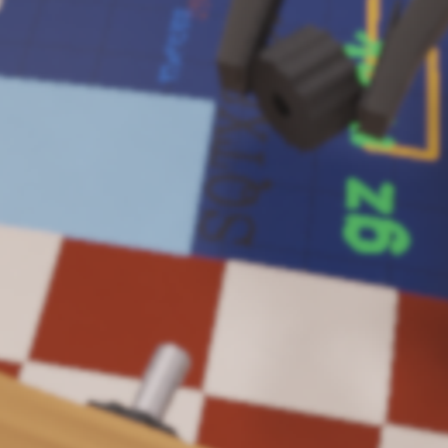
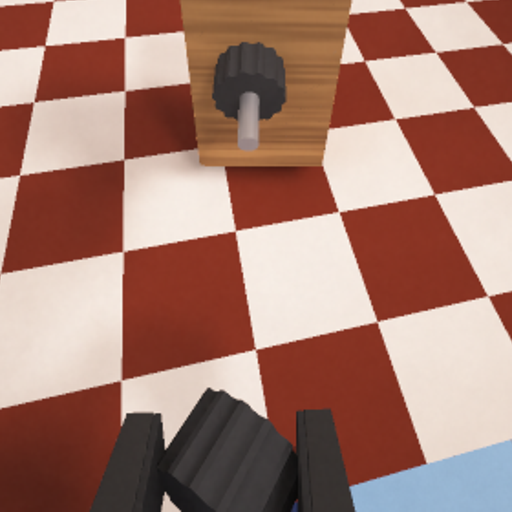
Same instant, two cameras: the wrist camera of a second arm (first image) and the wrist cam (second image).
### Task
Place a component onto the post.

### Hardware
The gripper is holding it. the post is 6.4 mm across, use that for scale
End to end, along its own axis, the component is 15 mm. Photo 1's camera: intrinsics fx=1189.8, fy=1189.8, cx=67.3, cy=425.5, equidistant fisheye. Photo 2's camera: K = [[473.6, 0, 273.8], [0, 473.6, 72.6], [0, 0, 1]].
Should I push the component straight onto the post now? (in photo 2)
Not yet. Tilt the component's rear end 33 degrees right and 9 degrees away from the camera, pivoting on its leading end. Shift the component 2.3 mm left and 1.4 mm towards the camera. Then push it straight on.
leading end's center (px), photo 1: (280, 104)
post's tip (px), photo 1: (173, 357)
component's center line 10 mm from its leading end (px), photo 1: (316, 82)
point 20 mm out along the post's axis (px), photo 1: (212, 273)
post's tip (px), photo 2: (248, 144)
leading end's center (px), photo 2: (252, 434)
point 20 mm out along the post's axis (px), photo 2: (246, 204)
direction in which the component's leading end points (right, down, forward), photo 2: [0.52, -0.46, 0.72]
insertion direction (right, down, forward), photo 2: [-0.02, -0.69, 0.72]
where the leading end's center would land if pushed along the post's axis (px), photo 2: (255, 147)
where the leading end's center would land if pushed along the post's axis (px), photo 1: (161, 356)
